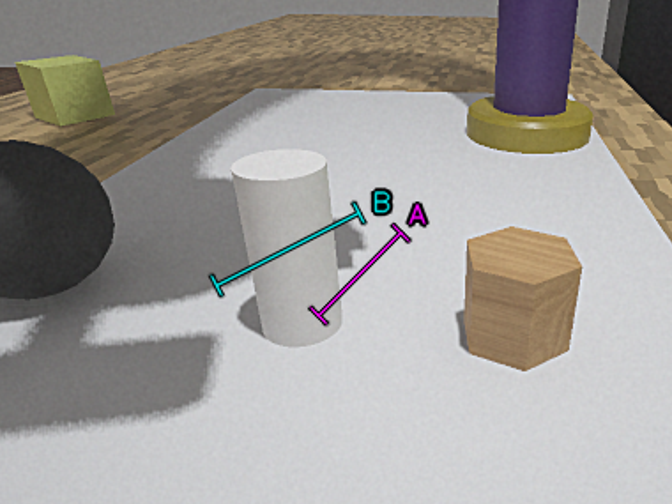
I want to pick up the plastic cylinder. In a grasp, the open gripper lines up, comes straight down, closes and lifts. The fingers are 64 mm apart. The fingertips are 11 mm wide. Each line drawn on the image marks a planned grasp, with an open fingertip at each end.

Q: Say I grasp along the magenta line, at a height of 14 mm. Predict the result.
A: A finger catches its edge, and pushes it aside.
